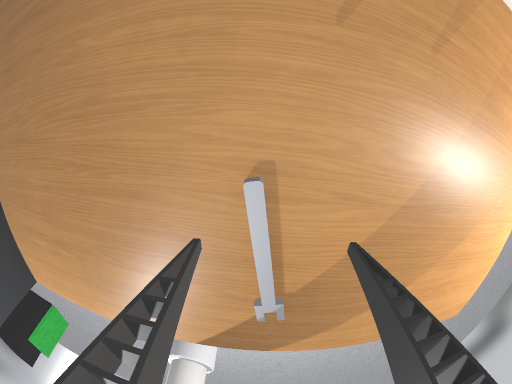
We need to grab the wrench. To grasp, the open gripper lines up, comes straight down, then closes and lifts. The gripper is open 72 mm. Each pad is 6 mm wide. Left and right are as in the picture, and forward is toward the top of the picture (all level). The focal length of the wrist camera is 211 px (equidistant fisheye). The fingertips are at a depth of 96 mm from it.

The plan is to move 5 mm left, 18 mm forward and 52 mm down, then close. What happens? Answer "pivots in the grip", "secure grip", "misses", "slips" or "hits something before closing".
misses
